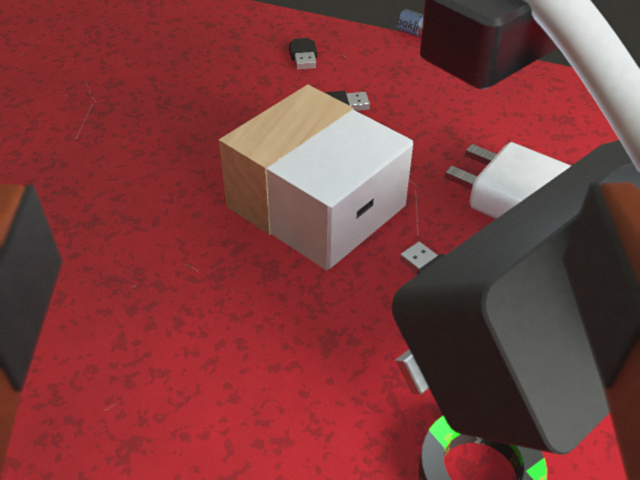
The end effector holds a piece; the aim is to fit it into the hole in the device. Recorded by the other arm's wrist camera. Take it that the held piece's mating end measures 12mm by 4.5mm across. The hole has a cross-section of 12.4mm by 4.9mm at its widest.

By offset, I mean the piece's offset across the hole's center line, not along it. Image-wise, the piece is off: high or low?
Low

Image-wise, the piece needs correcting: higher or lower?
Higher

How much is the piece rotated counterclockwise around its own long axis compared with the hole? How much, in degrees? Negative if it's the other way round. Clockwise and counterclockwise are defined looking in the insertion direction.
0

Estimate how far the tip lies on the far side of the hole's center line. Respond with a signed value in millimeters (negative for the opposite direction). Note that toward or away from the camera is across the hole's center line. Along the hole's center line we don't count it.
6.7

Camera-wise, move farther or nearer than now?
Nearer

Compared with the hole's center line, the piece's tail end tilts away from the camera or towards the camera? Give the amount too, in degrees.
towards, 4 deg

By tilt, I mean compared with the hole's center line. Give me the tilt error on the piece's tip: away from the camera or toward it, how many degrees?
Away from the camera, 4°

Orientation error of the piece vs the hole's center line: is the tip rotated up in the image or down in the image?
up

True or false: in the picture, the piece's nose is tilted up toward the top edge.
True
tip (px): [409, 250]
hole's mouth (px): [365, 208]
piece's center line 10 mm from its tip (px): [425, 263]
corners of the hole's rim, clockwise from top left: [356, 211], [373, 197], [373, 205], [356, 219]
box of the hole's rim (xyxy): [356, 197, 373, 219]
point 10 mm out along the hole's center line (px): [382, 218]
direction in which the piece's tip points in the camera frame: [-0.66, -0.55, 0.52]
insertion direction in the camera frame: [-0.75, -0.48, 0.46]
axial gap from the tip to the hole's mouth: 26.4 mm
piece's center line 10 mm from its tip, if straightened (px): [427, 261]
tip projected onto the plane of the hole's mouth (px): [363, 223]
